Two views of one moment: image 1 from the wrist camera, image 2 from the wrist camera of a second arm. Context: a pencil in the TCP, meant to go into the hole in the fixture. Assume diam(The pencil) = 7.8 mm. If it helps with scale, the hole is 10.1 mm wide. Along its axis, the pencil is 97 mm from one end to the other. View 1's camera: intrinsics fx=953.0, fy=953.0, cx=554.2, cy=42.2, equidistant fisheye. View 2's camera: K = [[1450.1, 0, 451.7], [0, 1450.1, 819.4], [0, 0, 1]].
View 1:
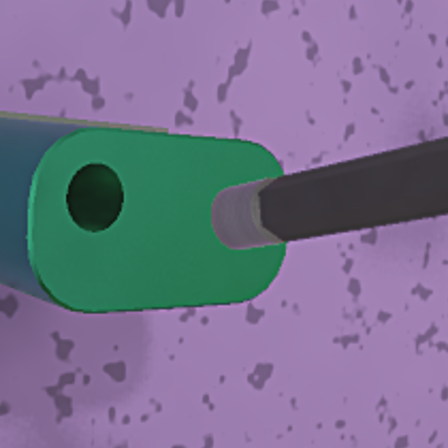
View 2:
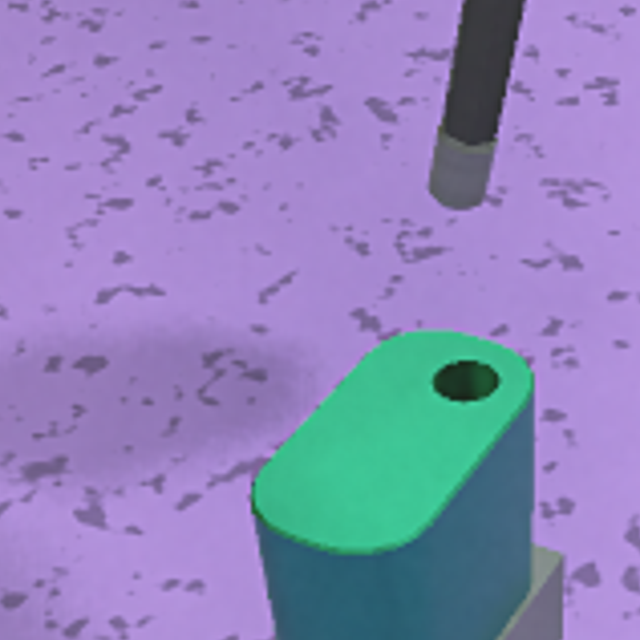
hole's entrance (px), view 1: (95, 197)
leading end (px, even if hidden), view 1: (230, 219)
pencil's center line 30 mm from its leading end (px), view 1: (410, 183)
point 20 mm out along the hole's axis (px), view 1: (175, 212)
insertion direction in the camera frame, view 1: [-0.86, 0.02, 0.51]
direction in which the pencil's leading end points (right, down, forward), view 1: [-0.84, 0.24, 0.49]
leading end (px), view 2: (455, 197)
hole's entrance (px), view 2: (465, 381)
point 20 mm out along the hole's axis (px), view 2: (461, 257)
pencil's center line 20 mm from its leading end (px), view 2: (484, 49)
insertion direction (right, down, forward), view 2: [0.04, 0.61, 0.80]
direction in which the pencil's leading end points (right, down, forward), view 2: [-0.17, 0.53, 0.83]
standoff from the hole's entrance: 30 mm
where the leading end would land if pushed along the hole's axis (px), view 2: (462, 386)
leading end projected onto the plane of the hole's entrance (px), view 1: (103, 196)

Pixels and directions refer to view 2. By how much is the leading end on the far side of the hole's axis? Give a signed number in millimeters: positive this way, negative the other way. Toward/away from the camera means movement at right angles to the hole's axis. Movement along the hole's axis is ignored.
-1

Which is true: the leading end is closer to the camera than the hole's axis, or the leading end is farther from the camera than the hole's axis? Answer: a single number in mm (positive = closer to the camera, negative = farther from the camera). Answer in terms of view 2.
1

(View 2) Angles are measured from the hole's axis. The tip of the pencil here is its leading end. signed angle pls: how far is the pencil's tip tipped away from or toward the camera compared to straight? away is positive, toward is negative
+5°

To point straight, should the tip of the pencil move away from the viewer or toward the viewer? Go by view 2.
toward

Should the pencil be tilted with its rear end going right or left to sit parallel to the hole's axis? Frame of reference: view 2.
left

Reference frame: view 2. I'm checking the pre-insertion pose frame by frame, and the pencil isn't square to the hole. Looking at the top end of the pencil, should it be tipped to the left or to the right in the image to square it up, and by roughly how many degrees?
To the left, about 12°
